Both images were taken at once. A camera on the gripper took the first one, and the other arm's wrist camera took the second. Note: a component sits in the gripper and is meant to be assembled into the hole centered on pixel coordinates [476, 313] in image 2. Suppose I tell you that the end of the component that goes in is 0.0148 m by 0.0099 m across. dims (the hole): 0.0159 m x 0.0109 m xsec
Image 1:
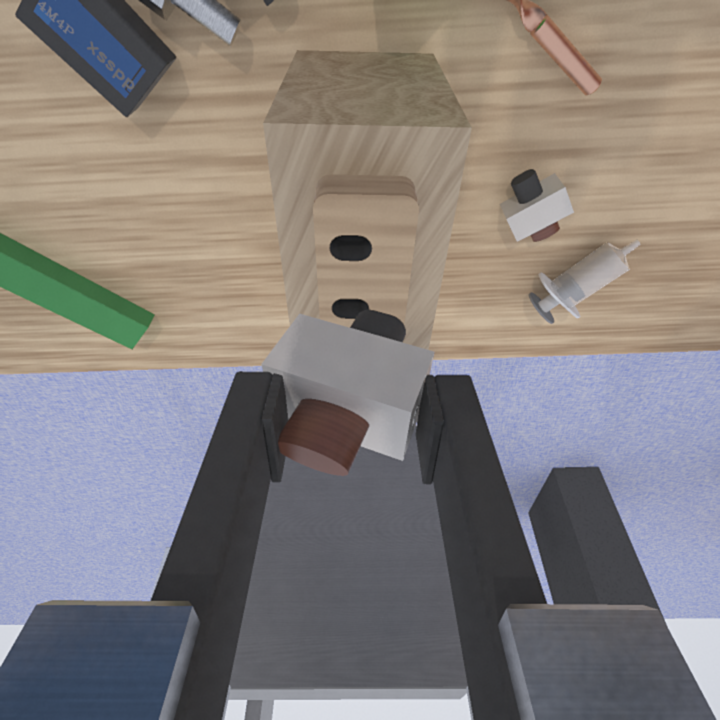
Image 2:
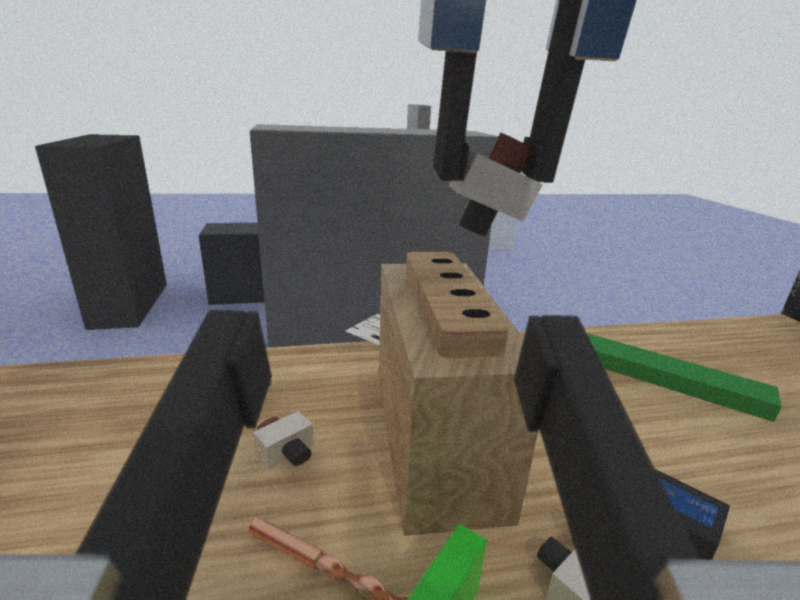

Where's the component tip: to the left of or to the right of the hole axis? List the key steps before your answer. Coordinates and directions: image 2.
Tip at (472, 230), hole at (476, 313)
Gap along the axis ≈ 48.3 mm
Pushed straight in, it lands at (462, 318)
Its miss has a component of 13.3 px left
Scale that way ≈ 1.87 px/mm
Offset = 13.3 / 1.87 = 7.1 mm
So: Left
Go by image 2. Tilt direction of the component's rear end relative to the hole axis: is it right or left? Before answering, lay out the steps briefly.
Tip at (472, 230)
30 mm back along its center line: (500, 172)
If it were straight, that would be at (479, 167)
The difference has a component of 22.4 px right
At about 2.18 px/mm, that's 22.4 / 2.18 = 10.3 mm
Its rear end leans asin(10.3 / 30) = 20° that way, so its tip points left
So: Right
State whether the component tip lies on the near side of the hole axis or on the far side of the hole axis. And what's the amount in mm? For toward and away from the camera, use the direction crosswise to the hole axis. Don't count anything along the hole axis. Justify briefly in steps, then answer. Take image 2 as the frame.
Image 2: tip at (472, 230), hole at (476, 313)
Image 1: tip at (381, 325), hole at (350, 248)
Let g be the gap along the axis, d the offset away from image 2's camera, and s the offset to the right in image 2
s ≈ -7.1 mm
In image 2 it looks 40.1 mm out along the axis: 0.91 g + 0.43 d + 0.01 s = 40.1
In image 1 it looks 20.4 mm out along the axis: 0.53 g + 0.81 d - 0.25 s = 20.4
Solving: g = 48.2 mm, d = -8.5 mm
So: Near side, 8.5 mm
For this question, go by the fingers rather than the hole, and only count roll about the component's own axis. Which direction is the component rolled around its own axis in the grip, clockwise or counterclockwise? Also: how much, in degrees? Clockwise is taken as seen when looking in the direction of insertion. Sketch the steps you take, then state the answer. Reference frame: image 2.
Across its tip, its midline runs from (459, 225) to (484, 235)
Square in the fingers, that would run from (459, 225) to (484, 235)
So it's rolled about 0°
So: 0°
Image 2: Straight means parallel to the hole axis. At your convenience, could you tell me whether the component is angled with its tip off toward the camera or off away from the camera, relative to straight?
Toward
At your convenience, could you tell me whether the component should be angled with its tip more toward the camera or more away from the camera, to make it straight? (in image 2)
Away
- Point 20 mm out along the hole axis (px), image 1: (349, 280)
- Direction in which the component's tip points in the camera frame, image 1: [0.37, -0.68, 0.64]
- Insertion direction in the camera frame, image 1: [0.00, -0.73, 0.69]
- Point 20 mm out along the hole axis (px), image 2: (480, 279)
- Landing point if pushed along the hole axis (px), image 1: (377, 235)
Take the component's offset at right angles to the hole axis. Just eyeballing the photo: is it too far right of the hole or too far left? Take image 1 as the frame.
It's too far right.
